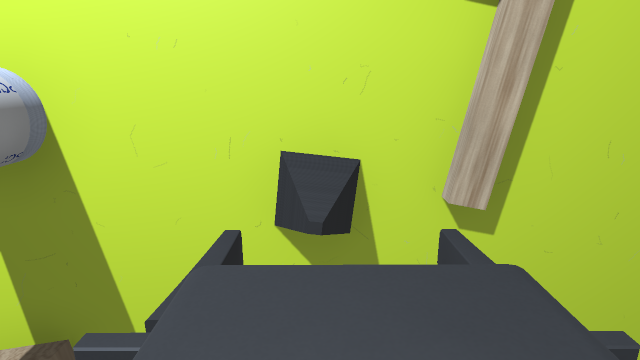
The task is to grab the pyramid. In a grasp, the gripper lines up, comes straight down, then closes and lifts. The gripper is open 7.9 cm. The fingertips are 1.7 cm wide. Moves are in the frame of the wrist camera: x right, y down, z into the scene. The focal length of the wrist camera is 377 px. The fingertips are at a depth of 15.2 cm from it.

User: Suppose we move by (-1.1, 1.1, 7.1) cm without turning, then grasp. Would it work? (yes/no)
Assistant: no

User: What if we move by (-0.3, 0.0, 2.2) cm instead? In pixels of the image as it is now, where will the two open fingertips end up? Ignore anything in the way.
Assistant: (245, 239) and (416, 239)

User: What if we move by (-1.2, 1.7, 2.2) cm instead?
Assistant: (226, 276) and (397, 275)

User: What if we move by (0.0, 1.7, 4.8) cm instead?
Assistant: (261, 263) and (409, 262)

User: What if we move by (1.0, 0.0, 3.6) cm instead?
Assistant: (277, 235) and (435, 234)

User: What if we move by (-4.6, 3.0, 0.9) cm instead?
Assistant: (139, 316) and (324, 315)

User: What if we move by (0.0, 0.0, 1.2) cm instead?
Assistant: (249, 243) and (430, 242)

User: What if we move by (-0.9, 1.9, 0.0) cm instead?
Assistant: (220, 296) and (416, 295)
